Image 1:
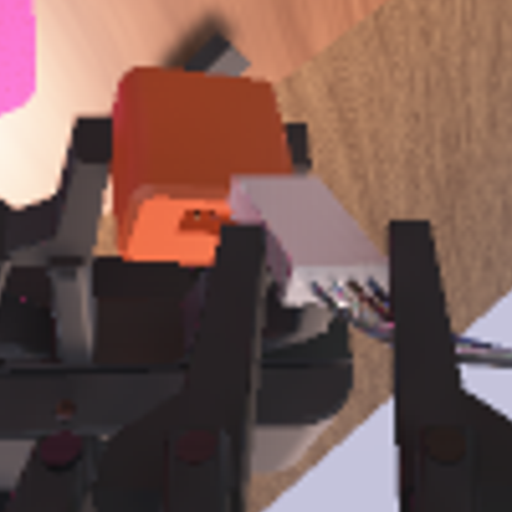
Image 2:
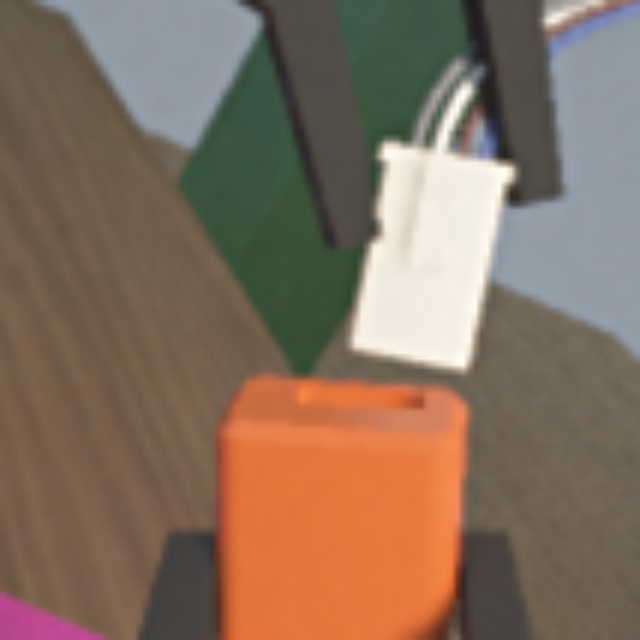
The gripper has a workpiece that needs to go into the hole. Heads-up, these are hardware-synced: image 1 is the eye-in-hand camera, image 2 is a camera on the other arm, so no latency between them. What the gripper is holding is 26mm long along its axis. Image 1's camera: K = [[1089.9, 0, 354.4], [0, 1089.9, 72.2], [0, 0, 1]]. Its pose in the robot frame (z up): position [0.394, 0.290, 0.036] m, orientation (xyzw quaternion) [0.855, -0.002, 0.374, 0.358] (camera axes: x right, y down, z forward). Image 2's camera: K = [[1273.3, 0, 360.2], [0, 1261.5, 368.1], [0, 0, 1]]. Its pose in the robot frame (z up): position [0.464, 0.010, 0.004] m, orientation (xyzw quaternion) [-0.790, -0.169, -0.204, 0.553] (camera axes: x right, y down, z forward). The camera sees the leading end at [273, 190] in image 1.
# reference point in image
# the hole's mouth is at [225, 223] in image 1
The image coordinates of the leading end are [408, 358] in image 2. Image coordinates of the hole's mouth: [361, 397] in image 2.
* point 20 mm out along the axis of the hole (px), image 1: [242, 324]
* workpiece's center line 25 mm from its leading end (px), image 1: [337, 277]
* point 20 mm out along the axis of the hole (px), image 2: [366, 239]
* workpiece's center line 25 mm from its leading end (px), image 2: [446, 169]
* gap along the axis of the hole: 1.8 mm
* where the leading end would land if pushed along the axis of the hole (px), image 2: [407, 371]
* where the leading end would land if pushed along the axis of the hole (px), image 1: [271, 182]

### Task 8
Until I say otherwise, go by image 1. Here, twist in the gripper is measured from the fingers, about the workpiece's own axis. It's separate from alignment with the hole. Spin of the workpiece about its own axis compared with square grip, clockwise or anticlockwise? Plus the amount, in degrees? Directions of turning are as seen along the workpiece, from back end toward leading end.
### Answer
clockwise, 15°

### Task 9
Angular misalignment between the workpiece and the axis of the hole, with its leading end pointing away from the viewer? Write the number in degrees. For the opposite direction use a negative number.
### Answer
14

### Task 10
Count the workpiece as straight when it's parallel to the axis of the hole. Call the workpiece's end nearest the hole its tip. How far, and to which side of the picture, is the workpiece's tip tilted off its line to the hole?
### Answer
14° to the left

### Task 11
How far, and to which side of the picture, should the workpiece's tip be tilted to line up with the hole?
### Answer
14° to the right

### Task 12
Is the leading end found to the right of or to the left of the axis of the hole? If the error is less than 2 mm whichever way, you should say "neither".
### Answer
right

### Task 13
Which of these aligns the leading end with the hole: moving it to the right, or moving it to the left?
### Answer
left

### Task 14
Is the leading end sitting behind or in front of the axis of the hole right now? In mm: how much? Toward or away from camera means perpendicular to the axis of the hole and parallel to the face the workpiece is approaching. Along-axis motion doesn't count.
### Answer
in front, 8.0 mm

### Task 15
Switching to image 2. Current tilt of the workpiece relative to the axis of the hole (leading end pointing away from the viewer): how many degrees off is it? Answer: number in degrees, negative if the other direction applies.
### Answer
-18

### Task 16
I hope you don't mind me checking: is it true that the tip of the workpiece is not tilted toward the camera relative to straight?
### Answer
No
